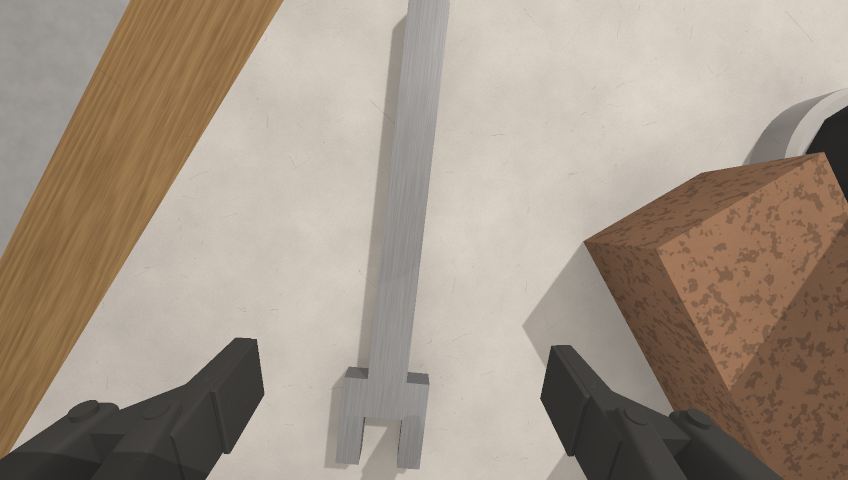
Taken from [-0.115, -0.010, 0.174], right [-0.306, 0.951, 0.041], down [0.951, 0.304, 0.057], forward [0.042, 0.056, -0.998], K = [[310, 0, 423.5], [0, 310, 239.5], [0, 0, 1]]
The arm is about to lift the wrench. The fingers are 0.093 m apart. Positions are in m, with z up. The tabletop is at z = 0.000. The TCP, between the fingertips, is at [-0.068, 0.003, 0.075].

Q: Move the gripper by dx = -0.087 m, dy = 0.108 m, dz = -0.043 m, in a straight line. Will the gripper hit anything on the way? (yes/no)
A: yes

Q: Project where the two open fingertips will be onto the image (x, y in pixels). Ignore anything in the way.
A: [584, 215] and [773, 223]

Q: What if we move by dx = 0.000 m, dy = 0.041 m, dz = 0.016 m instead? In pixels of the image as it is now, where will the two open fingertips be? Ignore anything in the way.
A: [378, 434] and [697, 437]

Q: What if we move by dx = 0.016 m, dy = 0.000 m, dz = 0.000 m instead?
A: [247, 411] and [530, 415]

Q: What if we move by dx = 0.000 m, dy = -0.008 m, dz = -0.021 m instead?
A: [266, 335] and [503, 341]

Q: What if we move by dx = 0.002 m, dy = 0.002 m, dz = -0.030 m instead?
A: [299, 340] and [518, 345]
